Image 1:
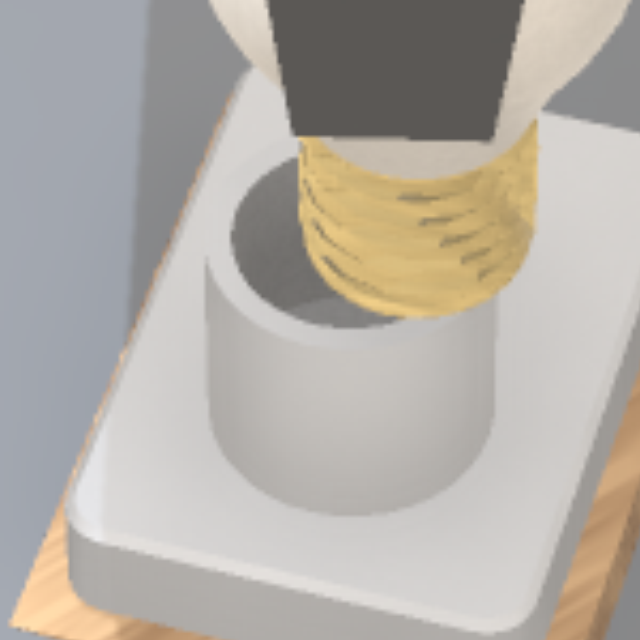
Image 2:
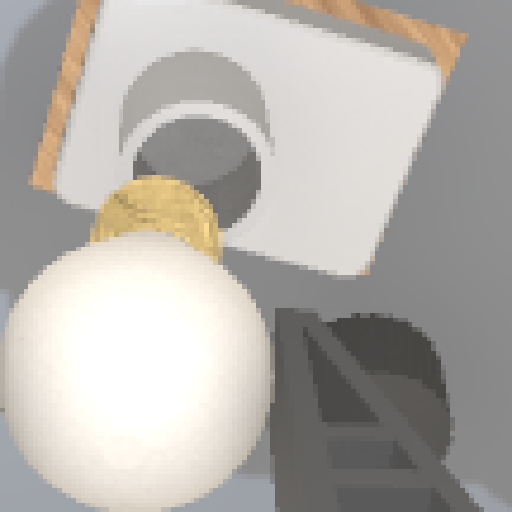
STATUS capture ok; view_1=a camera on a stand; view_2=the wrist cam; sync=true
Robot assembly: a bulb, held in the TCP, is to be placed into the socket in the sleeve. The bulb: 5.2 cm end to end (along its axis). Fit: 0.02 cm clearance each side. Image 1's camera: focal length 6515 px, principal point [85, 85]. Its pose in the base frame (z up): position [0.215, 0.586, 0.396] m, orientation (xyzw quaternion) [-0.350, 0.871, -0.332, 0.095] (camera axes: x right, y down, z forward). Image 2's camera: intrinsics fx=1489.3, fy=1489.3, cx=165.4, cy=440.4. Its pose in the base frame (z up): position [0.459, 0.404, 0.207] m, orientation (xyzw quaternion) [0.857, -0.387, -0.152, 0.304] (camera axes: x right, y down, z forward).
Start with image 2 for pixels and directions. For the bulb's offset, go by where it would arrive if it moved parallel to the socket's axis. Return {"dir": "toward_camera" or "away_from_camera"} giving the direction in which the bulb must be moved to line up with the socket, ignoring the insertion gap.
{"dir": "toward_camera"}

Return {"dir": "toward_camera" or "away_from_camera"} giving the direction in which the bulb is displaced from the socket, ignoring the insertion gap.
{"dir": "away_from_camera"}

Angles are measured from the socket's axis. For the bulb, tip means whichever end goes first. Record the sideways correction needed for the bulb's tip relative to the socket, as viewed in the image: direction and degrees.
Left, 3.8°
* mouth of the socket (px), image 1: [351, 236]
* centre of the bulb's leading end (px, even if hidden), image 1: [417, 229]
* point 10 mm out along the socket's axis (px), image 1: [350, 145]
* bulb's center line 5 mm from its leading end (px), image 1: [418, 187]
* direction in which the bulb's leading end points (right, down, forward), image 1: [0.04, 0.62, 0.78]
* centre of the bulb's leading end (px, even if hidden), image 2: [157, 232]
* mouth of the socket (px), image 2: [196, 177]
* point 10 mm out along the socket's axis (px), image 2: [198, 209]
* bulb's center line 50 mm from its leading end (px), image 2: [125, 443]
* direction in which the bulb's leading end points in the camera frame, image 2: [0.06, -0.56, 0.83]
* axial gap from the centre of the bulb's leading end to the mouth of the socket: 6.9 mm
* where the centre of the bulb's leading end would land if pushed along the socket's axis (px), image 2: [157, 209]
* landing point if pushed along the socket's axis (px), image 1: [417, 291]
